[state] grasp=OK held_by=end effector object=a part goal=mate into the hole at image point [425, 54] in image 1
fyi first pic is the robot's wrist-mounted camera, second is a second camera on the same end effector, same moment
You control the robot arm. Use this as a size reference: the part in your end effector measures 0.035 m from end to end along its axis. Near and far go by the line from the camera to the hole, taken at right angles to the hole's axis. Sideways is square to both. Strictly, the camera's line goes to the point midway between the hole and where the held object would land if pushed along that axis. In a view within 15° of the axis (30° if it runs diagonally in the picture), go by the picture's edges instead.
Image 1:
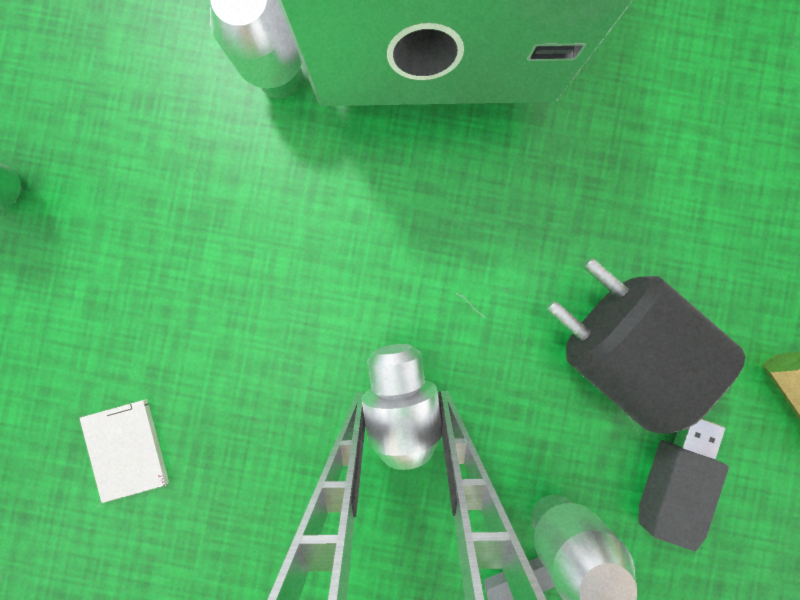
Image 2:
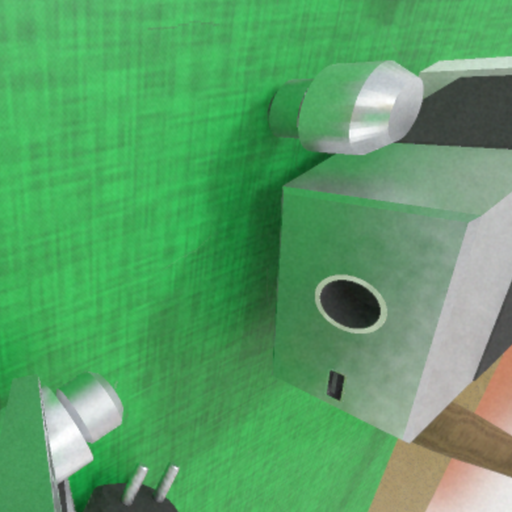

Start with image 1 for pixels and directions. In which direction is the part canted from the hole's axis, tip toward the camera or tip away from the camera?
Toward

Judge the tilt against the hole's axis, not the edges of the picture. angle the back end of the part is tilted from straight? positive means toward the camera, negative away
-7°

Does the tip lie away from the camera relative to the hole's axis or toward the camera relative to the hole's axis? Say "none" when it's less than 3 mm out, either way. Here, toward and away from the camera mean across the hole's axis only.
Away

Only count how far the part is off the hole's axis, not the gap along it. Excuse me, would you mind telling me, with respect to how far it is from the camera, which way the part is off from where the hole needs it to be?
Too far from the camera

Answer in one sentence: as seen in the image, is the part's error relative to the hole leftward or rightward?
Its error is leftward.

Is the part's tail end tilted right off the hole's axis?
Yes

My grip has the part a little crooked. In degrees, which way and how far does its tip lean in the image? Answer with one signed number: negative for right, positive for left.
7°
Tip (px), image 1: (393, 349)
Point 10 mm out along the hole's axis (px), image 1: (425, 91)
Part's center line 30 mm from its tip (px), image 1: (406, 440)
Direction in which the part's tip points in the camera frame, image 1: [-0.13, -0.99, -0.11]
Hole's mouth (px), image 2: (348, 304)
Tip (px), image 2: (109, 392)
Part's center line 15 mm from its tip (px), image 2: (63, 422)
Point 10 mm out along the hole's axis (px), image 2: (328, 320)
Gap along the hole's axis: 79.9 mm
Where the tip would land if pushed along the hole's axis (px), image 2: (298, 261)
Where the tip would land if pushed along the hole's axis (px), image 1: (388, 93)

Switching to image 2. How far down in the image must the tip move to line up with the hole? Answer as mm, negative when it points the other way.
+19.1

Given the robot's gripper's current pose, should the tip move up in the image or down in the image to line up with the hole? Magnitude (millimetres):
Down, 19.1 mm
